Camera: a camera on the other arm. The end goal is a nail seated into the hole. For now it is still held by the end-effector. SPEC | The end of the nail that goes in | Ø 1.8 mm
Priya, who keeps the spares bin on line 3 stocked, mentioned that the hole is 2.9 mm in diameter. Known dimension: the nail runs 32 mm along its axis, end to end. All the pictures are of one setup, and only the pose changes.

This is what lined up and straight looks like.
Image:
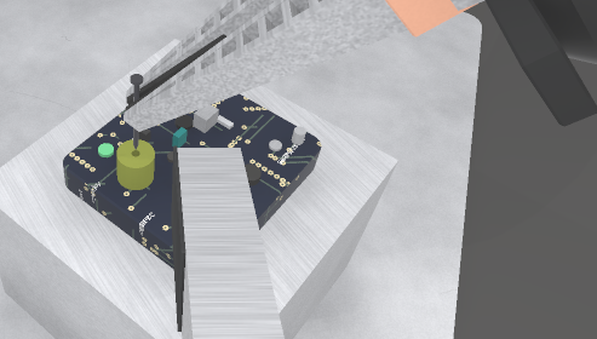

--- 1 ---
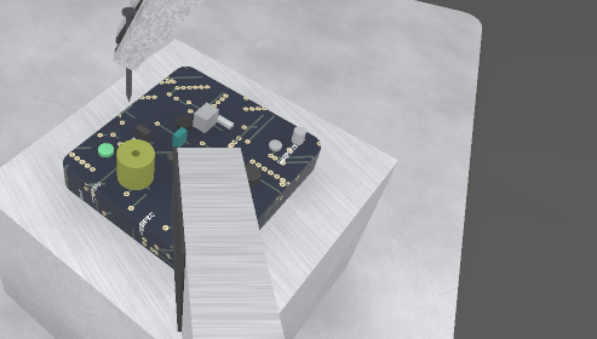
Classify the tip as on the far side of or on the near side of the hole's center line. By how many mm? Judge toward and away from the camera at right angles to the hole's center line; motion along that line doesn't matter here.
1.8 mm to the far side
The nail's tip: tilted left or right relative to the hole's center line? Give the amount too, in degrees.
0 degrees
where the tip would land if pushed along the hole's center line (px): x=128, y=149

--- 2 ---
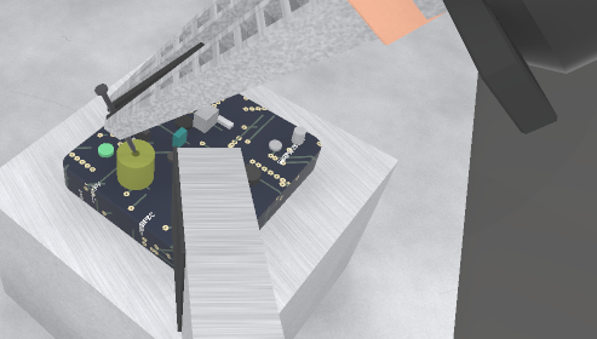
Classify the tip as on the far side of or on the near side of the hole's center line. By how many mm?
0.0 mm
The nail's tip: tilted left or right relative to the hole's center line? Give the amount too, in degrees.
19 degrees right
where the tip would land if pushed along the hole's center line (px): x=135, y=153

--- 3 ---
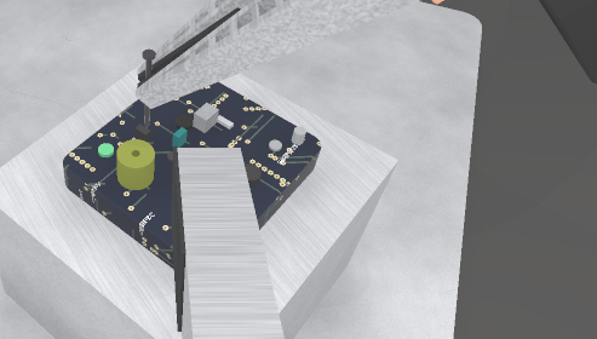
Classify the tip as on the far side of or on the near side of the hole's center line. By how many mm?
3.5 mm to the far side
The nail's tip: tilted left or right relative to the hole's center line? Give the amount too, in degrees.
0 degrees
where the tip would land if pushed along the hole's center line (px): x=146, y=145

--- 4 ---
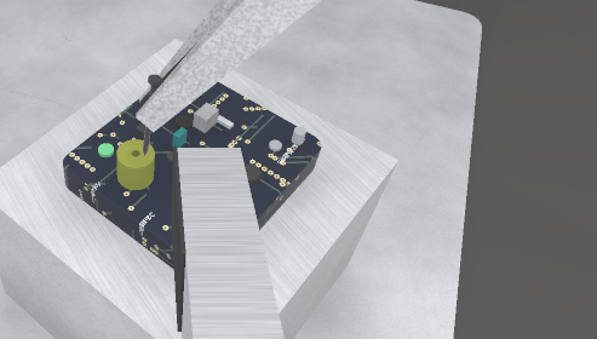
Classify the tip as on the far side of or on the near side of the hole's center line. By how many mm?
5.4 mm to the near side
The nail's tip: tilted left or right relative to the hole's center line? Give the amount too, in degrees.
4 degrees left
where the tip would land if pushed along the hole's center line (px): x=144, y=165

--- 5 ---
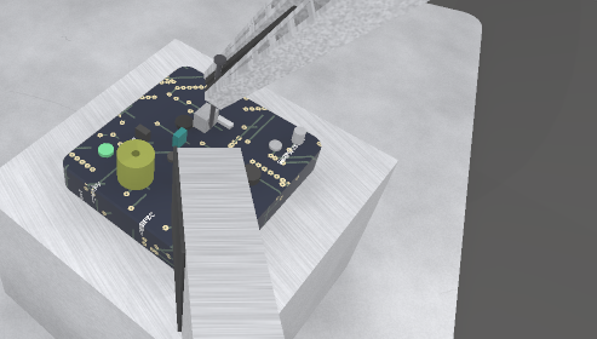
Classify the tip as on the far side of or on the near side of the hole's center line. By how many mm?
13.8 mm to the far side
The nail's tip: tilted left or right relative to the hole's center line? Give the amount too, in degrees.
0 degrees
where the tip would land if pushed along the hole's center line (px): x=210, y=129

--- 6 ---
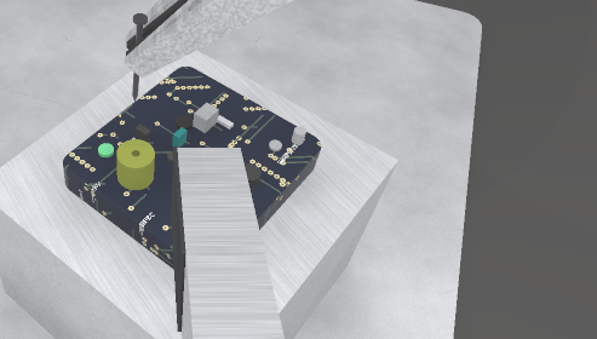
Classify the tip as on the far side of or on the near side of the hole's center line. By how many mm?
0.0 mm
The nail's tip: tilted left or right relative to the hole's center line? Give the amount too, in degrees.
2 degrees left
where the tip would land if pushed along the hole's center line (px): x=134, y=153

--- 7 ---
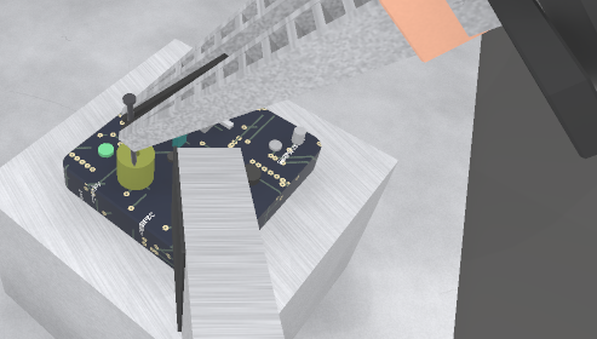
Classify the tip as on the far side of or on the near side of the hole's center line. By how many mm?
7.3 mm to the near side
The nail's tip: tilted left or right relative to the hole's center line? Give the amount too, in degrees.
3 degrees right
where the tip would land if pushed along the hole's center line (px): x=134, y=170
